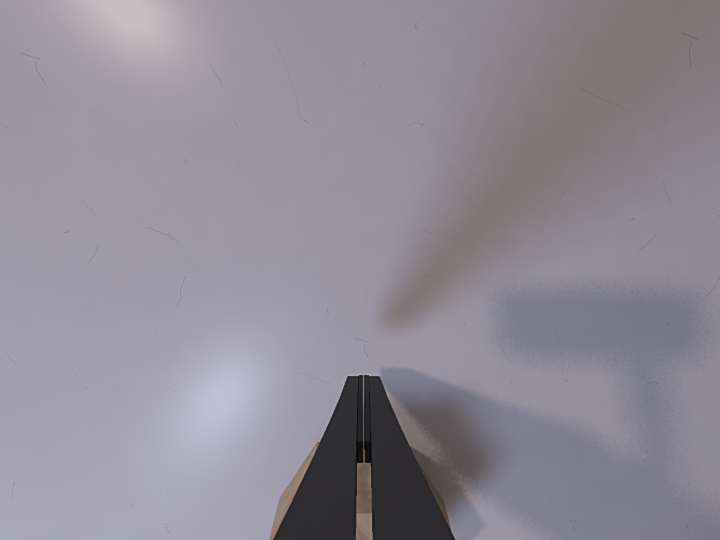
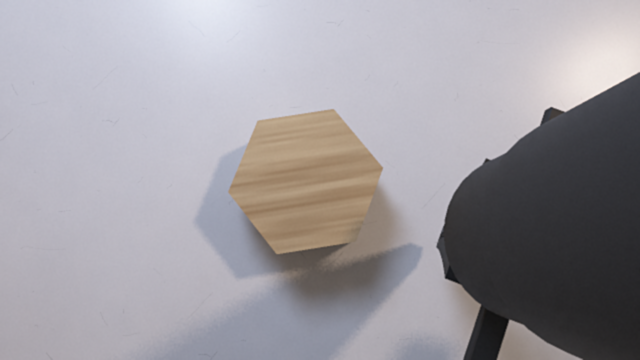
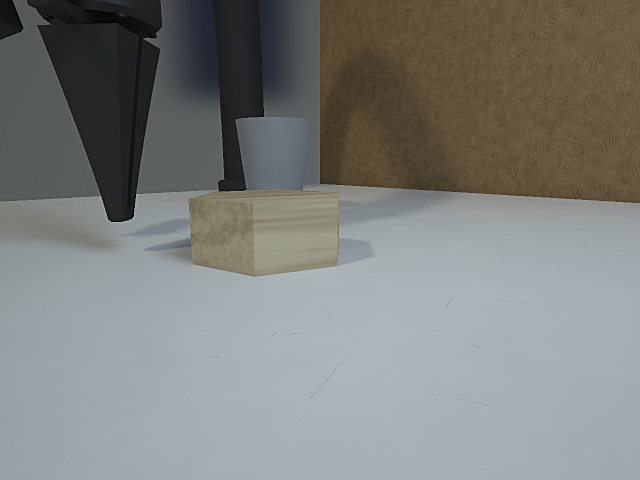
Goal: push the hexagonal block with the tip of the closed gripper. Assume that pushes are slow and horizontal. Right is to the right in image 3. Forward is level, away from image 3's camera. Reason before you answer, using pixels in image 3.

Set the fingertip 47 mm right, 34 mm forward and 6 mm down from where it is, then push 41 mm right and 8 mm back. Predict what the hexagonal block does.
Center of mass: [270, 225]
Path: [216, 221] to [276, 223]
Looking along the push, its line passes 32 mm left of the center of mass.
Pushing on the left turns it clockwise.
Answer: It slides, and turns clockwise by about 25° (seen from above).
